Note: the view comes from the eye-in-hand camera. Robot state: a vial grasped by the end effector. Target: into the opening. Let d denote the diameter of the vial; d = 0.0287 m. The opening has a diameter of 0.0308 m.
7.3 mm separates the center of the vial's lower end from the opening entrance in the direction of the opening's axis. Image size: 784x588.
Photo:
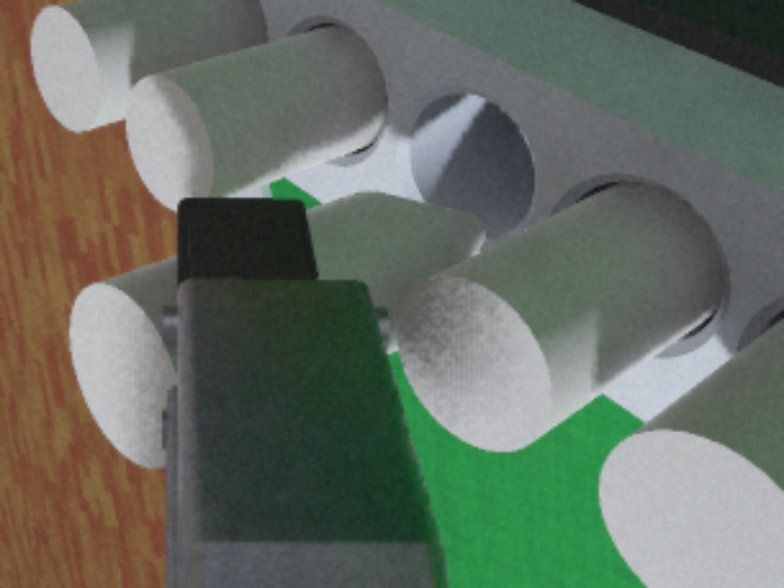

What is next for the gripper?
Tilt the vial's tail end 2° toward the bottom of the picture and 2° away from the viewer, pivoting on its tip. Move the vial 1.16 cm toward the top of the picture and 0.14 cm away from the viewer. Then slide it straight in.
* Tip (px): (470,230)
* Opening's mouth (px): (462,169)
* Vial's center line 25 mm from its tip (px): (385,266)
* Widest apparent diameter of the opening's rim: 153 px
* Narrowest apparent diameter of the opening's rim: 117 px
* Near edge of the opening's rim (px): (518,141)
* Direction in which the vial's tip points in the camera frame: [0.78, -0.24, 0.58]
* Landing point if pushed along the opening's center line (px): (492,219)
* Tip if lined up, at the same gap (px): (439,179)
